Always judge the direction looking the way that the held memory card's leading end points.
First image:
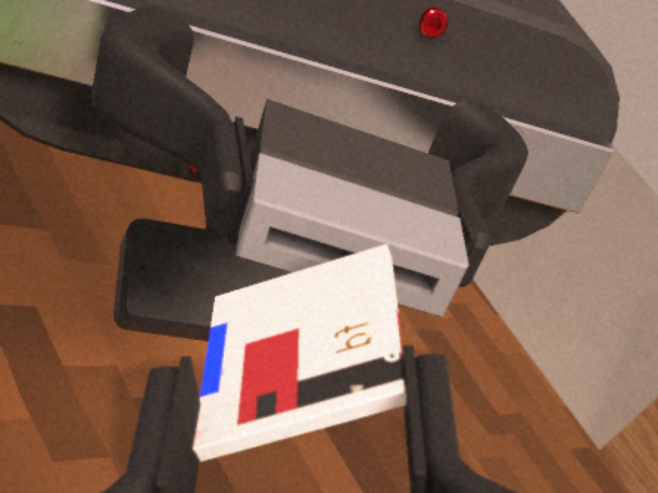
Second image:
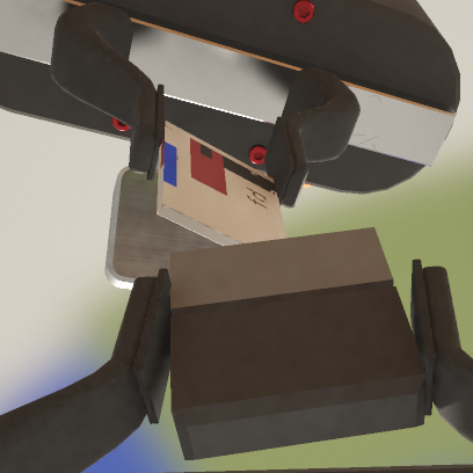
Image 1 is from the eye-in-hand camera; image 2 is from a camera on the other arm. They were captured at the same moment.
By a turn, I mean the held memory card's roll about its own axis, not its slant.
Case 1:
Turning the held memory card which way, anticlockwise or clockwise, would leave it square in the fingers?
Clockwise
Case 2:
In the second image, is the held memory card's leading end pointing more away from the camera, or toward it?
Toward
